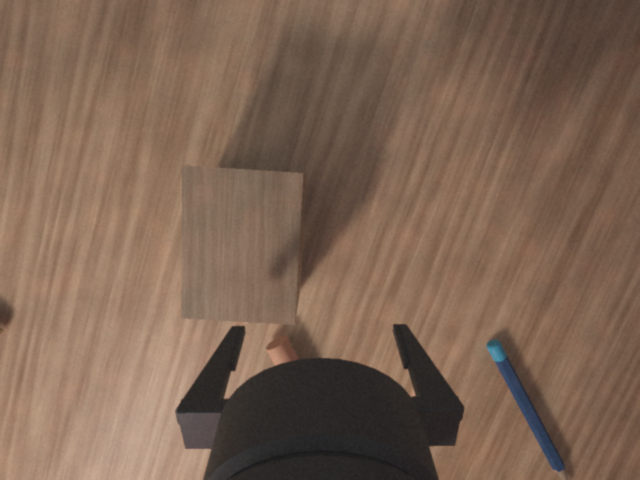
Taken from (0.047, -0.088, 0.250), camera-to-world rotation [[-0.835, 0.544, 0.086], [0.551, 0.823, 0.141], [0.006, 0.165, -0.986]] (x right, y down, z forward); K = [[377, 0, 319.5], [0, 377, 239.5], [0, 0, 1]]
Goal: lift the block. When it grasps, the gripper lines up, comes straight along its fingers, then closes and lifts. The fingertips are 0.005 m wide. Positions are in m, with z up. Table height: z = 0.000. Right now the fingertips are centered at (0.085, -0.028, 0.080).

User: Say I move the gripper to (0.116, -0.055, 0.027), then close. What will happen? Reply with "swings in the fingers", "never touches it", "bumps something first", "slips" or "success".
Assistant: success

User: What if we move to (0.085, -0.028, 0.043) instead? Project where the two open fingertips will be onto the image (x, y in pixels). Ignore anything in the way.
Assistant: (257, 303) and (380, 301)

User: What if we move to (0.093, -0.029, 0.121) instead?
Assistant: (204, 382) and (393, 380)

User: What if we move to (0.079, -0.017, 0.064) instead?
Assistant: (273, 326) and (408, 325)

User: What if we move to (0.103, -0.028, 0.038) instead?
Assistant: (234, 316) and (353, 315)
